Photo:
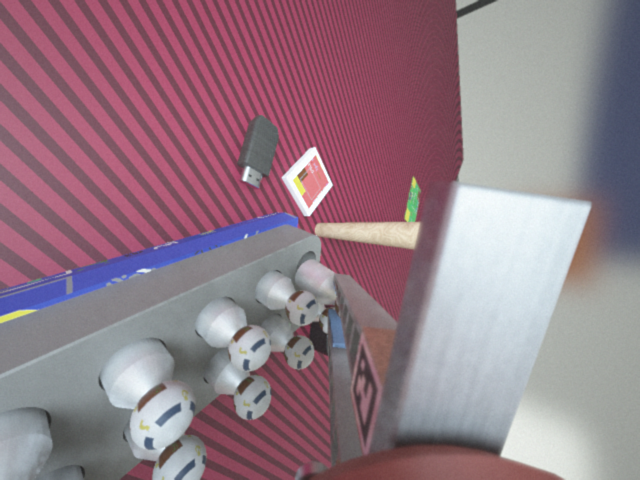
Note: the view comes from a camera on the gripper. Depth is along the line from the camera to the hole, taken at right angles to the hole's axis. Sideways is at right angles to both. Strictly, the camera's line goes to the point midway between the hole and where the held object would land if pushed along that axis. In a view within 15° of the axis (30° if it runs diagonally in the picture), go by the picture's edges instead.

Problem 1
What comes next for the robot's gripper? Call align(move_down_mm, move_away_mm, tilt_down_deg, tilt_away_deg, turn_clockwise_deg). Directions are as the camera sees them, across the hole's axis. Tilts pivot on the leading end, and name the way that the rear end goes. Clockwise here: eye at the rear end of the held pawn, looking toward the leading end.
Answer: align(-4.0, 7.3, -6, 7, 0)
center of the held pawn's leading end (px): [306, 272]
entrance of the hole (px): [306, 265]
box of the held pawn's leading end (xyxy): [295, 259, 317, 285]
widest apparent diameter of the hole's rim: 31 px
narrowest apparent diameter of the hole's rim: 16 px
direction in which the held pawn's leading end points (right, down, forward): [-0.67, -0.35, 0.65]
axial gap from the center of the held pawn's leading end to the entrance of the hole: 0.72 cm
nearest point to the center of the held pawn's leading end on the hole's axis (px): [315, 269]
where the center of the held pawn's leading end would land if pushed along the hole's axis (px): [297, 268]
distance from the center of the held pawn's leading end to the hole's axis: 0.84 cm
